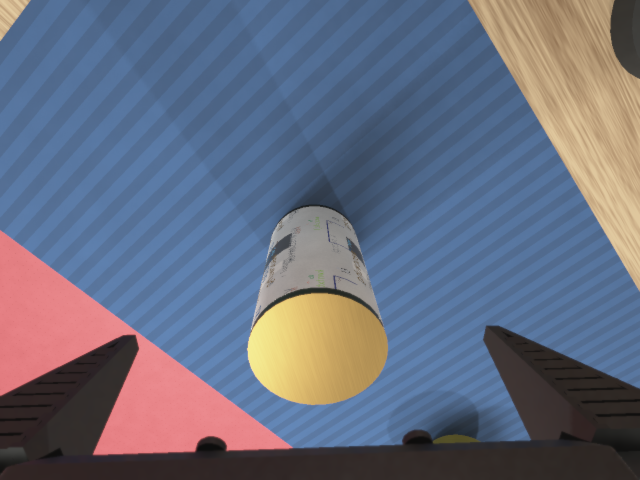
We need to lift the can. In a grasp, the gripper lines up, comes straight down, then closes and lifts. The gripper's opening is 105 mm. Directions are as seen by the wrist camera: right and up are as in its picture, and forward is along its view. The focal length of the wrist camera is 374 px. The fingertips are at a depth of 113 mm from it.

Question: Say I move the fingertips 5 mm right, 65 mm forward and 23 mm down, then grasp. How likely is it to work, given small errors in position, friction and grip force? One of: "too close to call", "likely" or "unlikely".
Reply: too close to call
